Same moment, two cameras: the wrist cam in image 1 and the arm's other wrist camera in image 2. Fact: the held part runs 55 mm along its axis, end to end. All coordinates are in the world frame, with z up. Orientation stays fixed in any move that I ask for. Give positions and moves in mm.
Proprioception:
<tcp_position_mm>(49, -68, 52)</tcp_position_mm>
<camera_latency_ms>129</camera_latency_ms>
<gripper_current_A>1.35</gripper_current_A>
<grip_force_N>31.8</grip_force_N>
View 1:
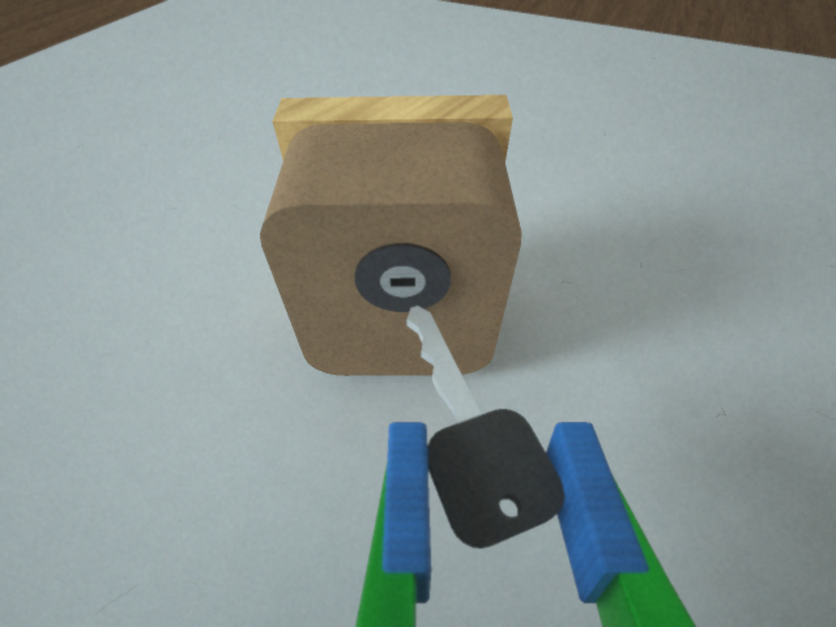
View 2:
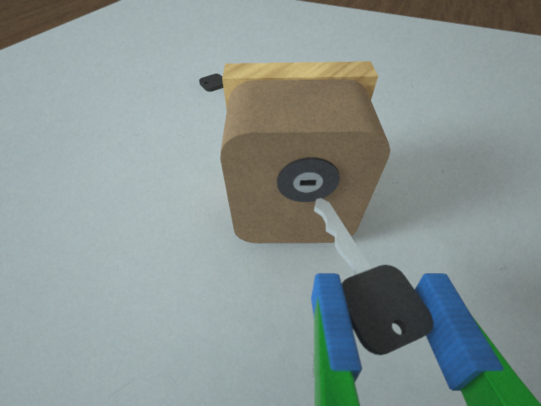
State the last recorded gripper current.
1.35 A
